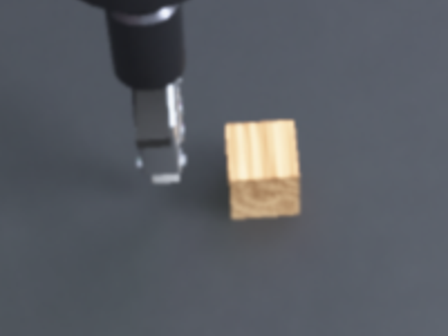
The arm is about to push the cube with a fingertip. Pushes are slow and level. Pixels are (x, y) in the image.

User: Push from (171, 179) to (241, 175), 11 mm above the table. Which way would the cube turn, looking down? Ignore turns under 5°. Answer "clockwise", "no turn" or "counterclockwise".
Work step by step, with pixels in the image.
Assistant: In the image, it goes mostly right.
The center of mass is at (262, 169).
The push's line passes through the center of mass.
Pushing right, through the center of mass, slides it with almost no turn.
Answer: no turn
